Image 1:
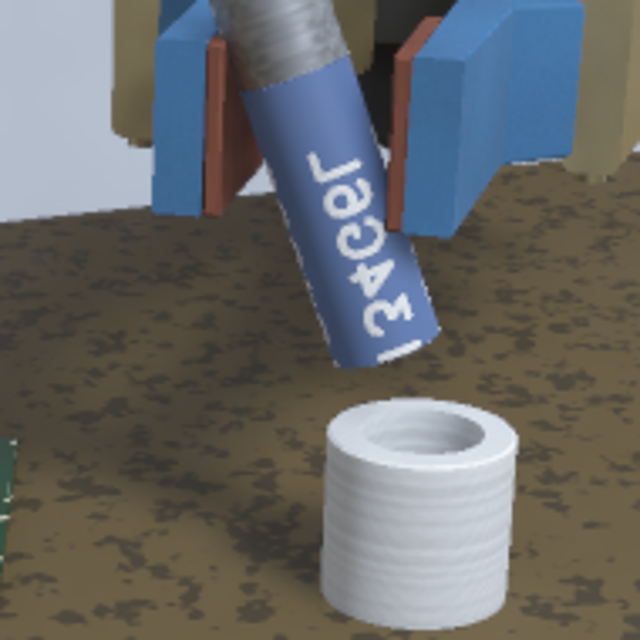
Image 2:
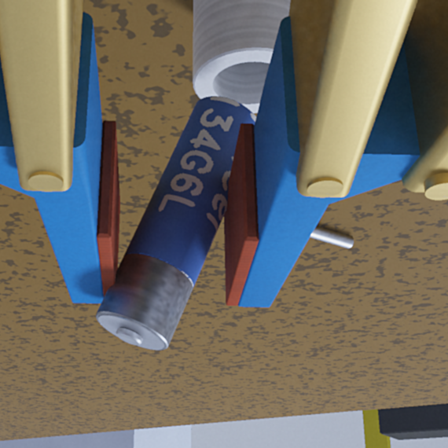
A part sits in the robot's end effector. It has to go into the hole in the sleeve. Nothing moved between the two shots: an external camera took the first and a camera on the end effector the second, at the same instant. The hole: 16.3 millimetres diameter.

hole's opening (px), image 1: (422, 431)
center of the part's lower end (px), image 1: (387, 349)
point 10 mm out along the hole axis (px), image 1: (426, 358)
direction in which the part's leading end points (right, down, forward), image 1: [0.33, 0.89, 0.30]
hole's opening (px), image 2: (250, 83)
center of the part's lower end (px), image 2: (227, 117)
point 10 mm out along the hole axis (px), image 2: (252, 124)
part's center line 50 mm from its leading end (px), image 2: (130, 332)
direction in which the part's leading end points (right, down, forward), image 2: [0.39, -0.84, 0.38]
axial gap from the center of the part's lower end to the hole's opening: 9.9 mm
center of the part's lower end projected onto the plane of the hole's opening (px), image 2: (227, 76)
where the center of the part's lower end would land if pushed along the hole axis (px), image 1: (384, 421)

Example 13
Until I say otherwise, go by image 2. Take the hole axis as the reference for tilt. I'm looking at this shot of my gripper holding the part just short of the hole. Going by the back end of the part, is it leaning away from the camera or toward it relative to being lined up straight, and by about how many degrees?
Toward the camera, 5°

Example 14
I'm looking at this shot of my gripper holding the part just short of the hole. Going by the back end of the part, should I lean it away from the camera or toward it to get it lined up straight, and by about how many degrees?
Away from the camera, 5°

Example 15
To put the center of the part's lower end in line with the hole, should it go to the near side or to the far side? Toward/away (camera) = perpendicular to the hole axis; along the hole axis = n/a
far side

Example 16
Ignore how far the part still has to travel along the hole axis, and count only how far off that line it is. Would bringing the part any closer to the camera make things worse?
Yes

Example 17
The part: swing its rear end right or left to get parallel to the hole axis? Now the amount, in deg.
right, 21°

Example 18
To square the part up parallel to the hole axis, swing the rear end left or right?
right
